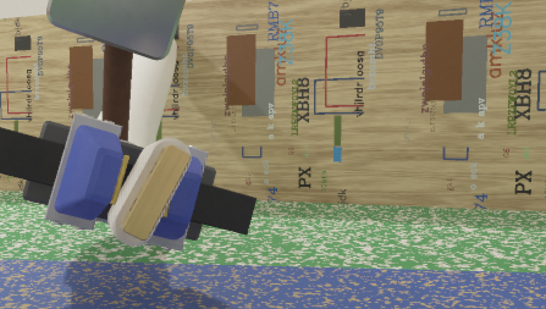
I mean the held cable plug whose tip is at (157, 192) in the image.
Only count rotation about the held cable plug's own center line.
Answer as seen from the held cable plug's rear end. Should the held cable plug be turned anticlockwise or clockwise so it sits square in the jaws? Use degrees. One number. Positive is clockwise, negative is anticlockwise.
13
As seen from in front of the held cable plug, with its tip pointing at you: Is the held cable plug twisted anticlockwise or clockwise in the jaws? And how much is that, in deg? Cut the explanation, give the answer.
clockwise, 13°
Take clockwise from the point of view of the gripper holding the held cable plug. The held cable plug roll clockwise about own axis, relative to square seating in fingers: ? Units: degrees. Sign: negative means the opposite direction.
-13
